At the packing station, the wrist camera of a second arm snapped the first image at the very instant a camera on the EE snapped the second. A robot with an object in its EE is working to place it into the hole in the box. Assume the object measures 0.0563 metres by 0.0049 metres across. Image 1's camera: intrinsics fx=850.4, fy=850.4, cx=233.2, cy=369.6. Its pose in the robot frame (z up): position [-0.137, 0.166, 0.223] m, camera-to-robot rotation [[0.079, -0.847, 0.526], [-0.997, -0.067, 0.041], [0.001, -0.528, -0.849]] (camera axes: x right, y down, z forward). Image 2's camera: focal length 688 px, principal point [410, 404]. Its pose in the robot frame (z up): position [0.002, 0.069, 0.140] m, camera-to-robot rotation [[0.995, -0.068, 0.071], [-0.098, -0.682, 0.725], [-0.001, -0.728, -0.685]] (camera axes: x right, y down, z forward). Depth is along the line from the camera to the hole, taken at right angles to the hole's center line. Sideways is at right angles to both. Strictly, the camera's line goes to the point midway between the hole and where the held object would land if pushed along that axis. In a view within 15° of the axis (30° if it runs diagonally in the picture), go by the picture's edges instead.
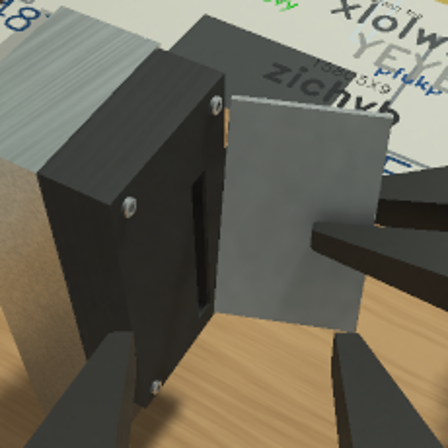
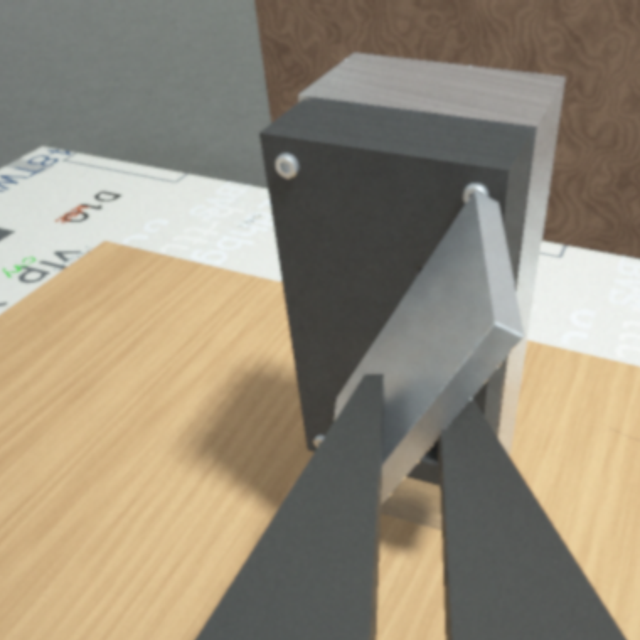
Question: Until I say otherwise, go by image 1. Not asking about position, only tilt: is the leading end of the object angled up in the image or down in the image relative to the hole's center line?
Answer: down
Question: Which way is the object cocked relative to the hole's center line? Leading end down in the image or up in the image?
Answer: down
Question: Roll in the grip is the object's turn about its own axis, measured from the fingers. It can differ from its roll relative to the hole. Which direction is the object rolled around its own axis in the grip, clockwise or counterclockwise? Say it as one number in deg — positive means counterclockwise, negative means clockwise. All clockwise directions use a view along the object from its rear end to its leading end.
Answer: -29
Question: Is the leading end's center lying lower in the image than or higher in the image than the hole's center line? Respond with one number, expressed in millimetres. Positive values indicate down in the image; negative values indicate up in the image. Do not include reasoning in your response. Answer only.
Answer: -12
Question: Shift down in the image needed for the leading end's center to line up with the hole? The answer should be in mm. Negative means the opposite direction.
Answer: 12
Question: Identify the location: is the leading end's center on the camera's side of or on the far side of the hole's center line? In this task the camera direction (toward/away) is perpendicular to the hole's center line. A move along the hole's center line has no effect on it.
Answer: camera's side
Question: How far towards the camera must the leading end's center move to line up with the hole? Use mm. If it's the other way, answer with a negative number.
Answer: -20
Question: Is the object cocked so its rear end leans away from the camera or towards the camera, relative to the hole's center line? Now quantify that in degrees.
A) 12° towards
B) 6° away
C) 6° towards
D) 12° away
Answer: D
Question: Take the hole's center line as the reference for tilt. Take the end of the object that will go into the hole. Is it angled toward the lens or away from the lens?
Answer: Toward the lens
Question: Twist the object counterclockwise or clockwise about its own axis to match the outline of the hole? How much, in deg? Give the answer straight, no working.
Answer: 29° counterclockwise
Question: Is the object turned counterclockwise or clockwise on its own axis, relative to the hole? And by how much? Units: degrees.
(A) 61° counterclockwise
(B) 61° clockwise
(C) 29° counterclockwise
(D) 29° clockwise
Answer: D
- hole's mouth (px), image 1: [201, 251]
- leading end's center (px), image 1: [222, 209]
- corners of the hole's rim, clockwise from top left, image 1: [204, 172], [209, 303], [200, 316], [192, 186]
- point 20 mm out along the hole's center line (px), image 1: [263, 278]
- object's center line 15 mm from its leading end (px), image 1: [280, 217]
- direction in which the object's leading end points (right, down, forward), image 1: [-0.98, -0.15, 0.10]
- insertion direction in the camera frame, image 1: [-0.87, -0.42, 0.26]
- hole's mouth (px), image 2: [428, 377]
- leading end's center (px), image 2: [408, 311]
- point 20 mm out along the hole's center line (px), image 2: [398, 436]
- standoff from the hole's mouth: 8 mm
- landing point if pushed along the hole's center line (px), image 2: [421, 289]
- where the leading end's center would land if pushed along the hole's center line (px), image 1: [195, 197]
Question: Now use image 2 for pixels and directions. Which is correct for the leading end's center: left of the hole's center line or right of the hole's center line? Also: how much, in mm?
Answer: 11 mm left
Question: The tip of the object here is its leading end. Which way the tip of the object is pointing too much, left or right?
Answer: It points too much to the left.
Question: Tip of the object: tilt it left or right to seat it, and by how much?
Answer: Right by 18°
